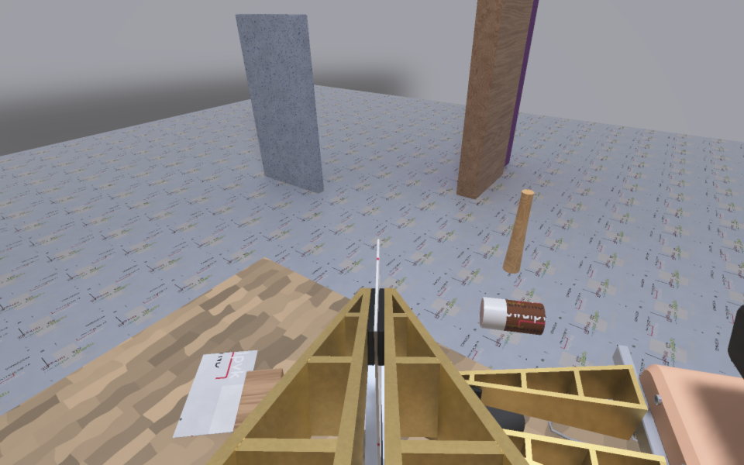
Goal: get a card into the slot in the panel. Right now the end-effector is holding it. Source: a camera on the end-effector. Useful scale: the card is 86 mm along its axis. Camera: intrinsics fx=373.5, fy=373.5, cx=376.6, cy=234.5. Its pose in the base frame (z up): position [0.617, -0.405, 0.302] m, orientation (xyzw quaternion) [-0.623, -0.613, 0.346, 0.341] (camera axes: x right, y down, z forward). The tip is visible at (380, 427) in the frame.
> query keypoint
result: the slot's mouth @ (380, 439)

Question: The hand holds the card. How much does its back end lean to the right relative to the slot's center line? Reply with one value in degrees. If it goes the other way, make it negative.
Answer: -0.2

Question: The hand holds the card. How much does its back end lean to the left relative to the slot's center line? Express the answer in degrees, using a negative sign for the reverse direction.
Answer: 0.2

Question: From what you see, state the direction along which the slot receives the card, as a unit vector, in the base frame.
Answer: [0.00, 0.00, -1.00]

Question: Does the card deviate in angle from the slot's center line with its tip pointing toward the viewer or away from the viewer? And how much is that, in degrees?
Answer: toward, 2.8 degrees

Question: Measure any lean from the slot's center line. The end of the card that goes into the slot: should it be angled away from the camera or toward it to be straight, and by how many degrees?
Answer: Away from the camera, 2.8°

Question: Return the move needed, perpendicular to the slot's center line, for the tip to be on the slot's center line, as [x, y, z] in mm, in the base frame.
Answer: [0.5, 0.0, 0.0]

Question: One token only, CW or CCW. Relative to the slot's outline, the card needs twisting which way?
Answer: CCW

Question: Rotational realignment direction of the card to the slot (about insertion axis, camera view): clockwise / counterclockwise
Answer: counterclockwise

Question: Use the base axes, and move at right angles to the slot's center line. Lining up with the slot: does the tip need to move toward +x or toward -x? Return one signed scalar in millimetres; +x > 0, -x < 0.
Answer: 0.5

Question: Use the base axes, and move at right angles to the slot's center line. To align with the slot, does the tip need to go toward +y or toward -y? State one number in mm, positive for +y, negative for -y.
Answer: 0.0

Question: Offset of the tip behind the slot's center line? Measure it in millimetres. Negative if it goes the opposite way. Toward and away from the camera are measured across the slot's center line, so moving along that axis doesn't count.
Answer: 0.5

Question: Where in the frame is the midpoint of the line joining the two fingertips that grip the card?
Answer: (377, 302)

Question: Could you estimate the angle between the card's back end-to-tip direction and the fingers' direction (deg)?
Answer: 75.0 degrees

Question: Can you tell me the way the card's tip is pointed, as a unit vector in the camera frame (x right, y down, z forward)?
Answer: [0.02, 0.87, 0.49]

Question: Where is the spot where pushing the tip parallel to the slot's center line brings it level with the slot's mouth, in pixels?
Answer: (380, 439)

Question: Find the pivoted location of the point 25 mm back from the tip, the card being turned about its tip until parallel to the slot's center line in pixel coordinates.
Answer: (379, 394)
